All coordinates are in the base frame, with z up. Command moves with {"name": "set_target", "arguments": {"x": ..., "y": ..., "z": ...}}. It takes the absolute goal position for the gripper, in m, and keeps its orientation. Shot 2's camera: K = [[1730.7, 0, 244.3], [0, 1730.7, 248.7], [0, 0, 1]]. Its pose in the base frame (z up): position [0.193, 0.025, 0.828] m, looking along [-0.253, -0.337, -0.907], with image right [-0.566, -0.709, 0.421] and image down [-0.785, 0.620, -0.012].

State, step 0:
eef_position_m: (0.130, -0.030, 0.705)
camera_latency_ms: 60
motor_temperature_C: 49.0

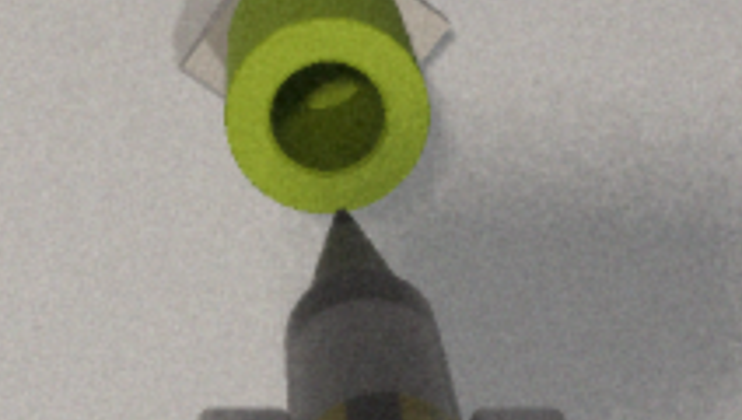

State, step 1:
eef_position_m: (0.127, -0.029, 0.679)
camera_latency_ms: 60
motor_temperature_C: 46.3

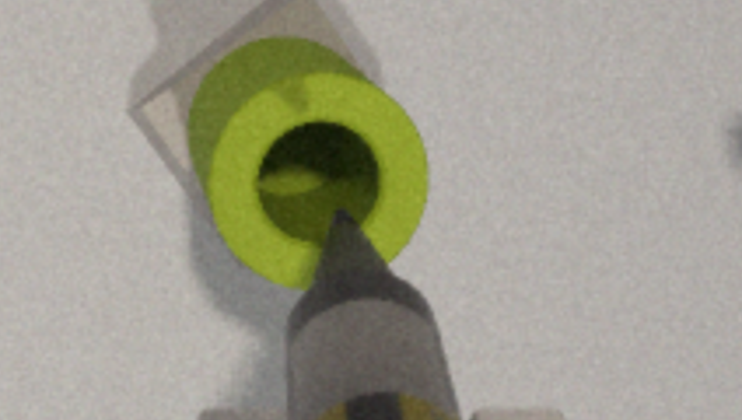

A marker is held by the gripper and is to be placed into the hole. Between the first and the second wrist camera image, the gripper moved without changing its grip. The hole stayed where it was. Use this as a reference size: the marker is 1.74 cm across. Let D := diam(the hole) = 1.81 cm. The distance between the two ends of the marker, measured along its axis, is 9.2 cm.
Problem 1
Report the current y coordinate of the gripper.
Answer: -0.029
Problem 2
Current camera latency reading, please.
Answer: 60 ms
